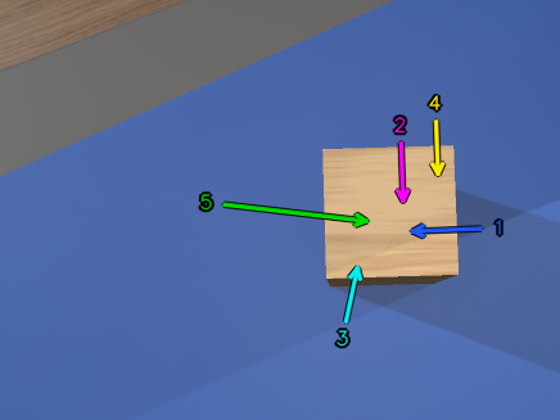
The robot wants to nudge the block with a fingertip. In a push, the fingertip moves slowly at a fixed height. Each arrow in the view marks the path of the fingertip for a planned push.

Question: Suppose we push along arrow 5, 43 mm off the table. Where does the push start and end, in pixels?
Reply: From (224, 204) to (366, 220)

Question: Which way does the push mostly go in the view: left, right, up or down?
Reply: right

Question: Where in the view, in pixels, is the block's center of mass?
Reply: (384, 223)

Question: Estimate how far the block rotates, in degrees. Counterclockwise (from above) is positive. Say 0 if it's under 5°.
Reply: 0
